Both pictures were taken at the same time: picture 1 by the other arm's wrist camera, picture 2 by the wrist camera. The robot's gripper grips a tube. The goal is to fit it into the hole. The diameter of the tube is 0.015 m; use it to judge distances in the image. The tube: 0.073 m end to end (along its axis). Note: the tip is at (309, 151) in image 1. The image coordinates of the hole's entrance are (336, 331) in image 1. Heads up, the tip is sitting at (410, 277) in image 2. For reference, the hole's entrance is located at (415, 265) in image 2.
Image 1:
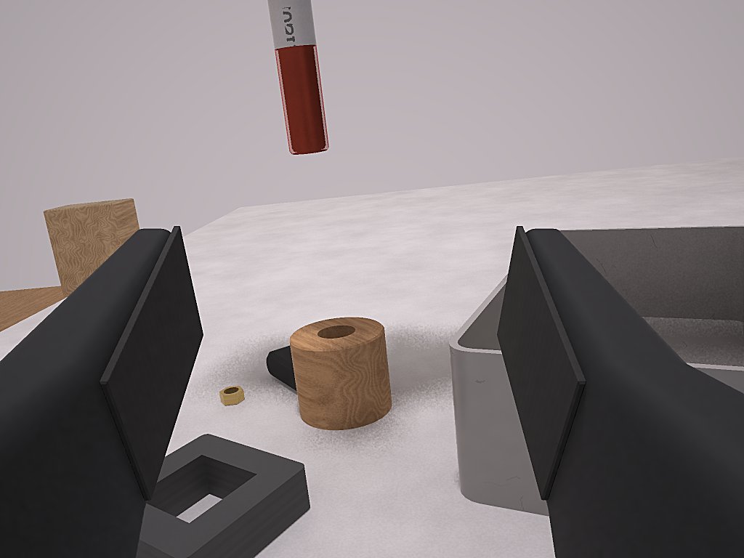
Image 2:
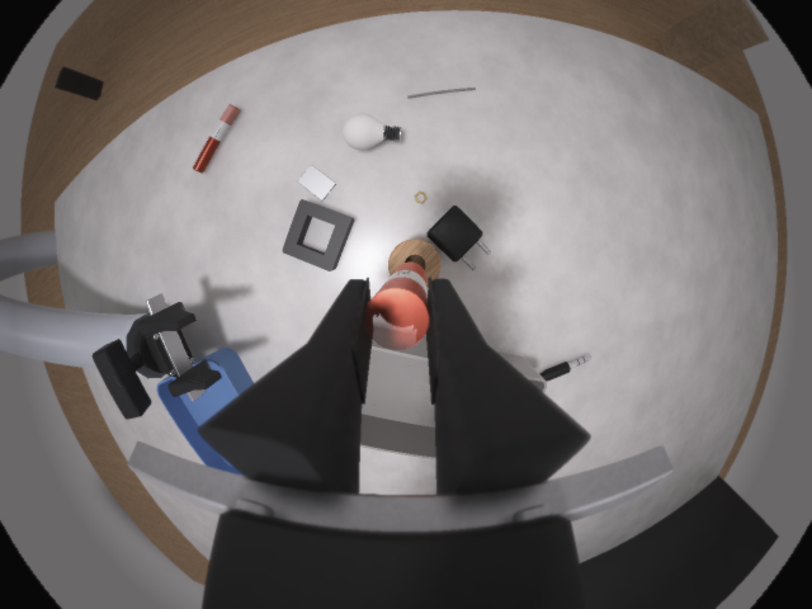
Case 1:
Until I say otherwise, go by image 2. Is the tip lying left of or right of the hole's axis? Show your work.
Tip at (410, 277), hole at (415, 265)
Gap along the axis ≈ 73.4 mm
Pushed straight in, it lands at (408, 264)
Its miss has a component of 6.2 px left
Scale that way ≈ 1.36 px/mm
Offset = 6.2 / 1.36 = 4.6 mm
=> left

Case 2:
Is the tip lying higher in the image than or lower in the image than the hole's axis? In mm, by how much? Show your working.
Tip at (410, 277), hole at (415, 265)
Gap along the axis ≈ 73.4 mm
Pushed straight in, it lands at (408, 264)
Its miss has a component of 0.4 px up in the image
Scale that way ≈ 1.35 px/mm
Offset = 0.4 / 1.35 = 0.3 mm
=> higher, 0.3 mm

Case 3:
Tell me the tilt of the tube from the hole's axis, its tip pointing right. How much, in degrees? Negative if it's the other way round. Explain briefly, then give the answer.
Tip at (410, 277)
50 mm back along its center line: (403, 299)
If it were straight, that would be at (413, 297)
The difference has a component of 10.0 px left
At about 3.23 px/mm, that's 10.0 / 3.23 = 3.1 mm
Its tail end leans asin(3.1 / 50) = 4° that way, so its tip points right
=> 4
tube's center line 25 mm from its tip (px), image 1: (300, 82)
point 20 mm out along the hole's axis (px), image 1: (330, 285)
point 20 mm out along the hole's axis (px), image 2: (416, 267)
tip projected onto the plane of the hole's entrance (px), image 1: (332, 335)
